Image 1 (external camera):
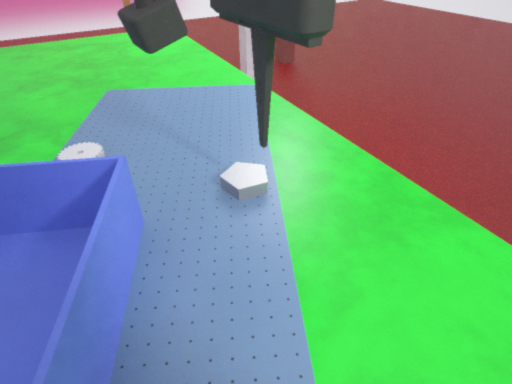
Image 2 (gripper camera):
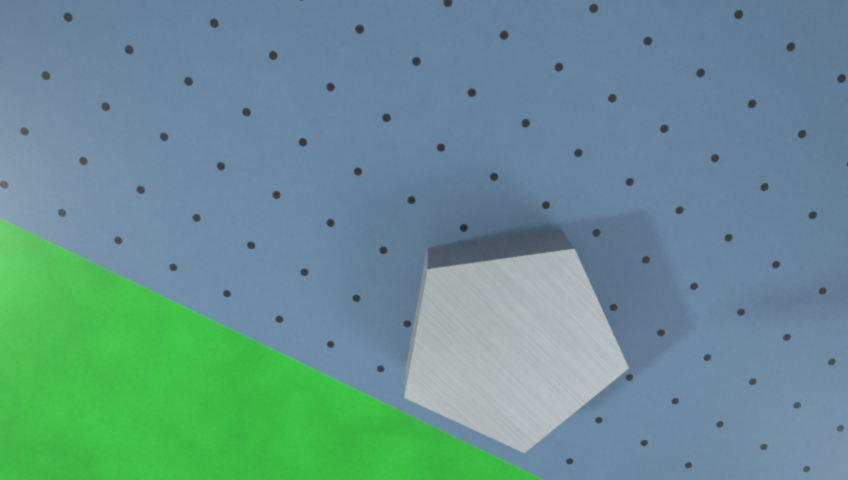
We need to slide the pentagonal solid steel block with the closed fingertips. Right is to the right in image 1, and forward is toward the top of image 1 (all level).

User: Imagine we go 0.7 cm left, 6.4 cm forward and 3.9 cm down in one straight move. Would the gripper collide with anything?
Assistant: No
